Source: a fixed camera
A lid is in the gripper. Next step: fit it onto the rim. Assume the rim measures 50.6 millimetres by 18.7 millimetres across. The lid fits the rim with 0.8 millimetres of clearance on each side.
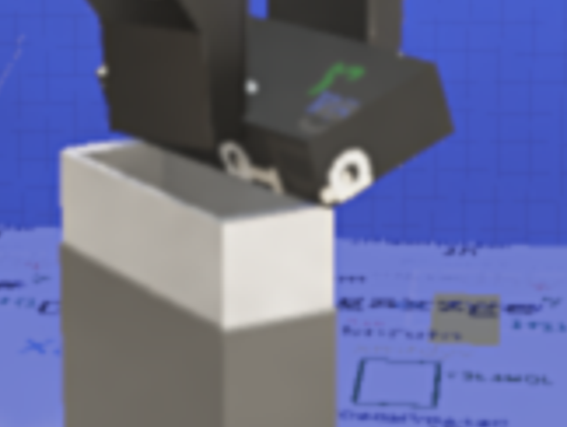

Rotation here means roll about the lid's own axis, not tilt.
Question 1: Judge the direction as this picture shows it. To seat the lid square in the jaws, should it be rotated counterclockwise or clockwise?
counterclockwise
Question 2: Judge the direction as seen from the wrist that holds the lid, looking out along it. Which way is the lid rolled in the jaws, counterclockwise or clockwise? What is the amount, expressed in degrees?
clockwise, 20.0 degrees
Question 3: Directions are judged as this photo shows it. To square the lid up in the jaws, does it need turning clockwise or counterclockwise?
counterclockwise
